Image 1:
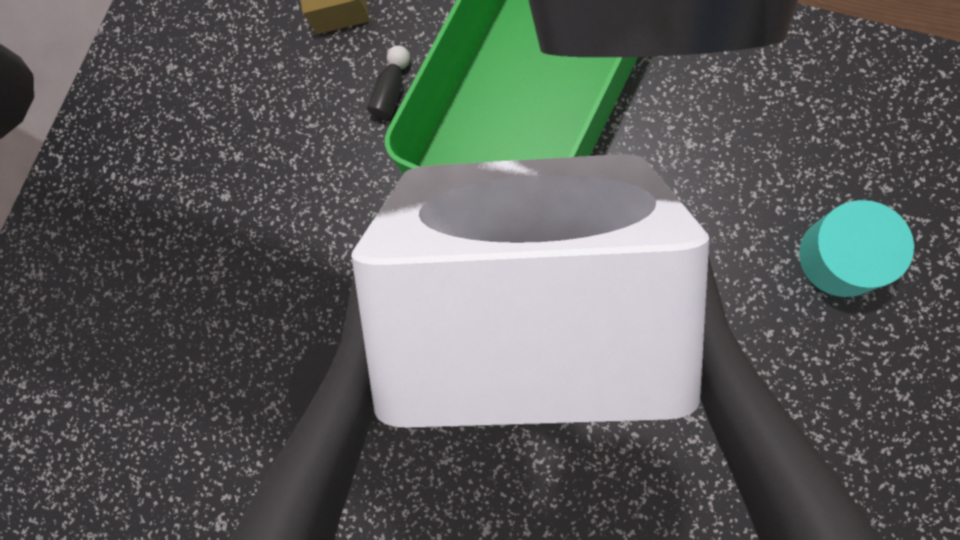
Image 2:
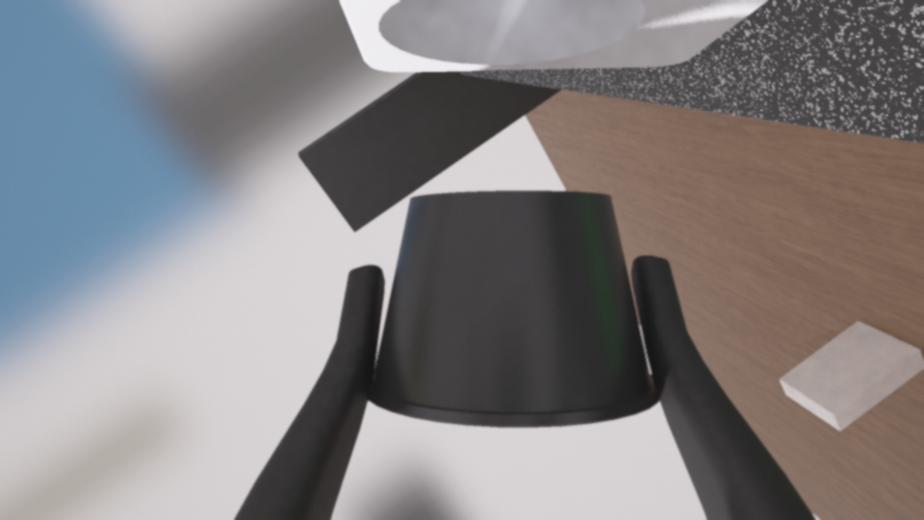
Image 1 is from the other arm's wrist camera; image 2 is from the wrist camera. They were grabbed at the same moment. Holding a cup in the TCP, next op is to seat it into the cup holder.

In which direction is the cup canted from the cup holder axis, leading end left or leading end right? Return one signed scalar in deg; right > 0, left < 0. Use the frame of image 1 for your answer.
0
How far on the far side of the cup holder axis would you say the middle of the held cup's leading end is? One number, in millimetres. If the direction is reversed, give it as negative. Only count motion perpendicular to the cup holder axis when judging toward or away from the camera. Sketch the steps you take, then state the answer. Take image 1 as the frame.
Image 1: leading end at (657, 43), cup holder at (535, 203)
Image 2: leading end at (509, 198), cup holder at (509, 28)
Let g be the gap along the axis, d the offset away from image 1's camera, and s the offset to the right in image 1
s ≈ 20.6 mm
In image 1 it looks 24.8 mm out along the axis: 0.96 g + 0.27 d - 0.02 s = 24.8
In image 2 it looks -0.8 mm across the axis (right is positive): 0.98 d - 0.22 s = -0.8
Solving: g = 25.2 mm, d = 3.8 mm
So: 3.8
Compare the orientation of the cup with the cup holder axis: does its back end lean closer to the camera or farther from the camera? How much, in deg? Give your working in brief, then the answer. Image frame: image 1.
If it were straight, the cup would be seen about 86° from end-on
It's seen about 85° from end-on
Its back end leans 86 - 85 = 1° closer to the camera, so its leading end points farther from the camera
So: 1° closer
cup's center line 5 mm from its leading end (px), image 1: (659, 10)
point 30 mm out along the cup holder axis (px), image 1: (527, 22)
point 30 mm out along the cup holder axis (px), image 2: (514, 218)
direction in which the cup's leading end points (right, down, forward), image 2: [0.00, -1.00, -0.02]
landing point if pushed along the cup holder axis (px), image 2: (505, 65)
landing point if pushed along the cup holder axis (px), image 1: (654, 195)
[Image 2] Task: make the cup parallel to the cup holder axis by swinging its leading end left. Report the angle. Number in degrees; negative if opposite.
1
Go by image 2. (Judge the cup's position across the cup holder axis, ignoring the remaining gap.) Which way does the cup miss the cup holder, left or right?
left
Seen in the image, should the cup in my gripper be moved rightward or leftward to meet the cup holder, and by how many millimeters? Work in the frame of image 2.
Rightward, 0.8 mm
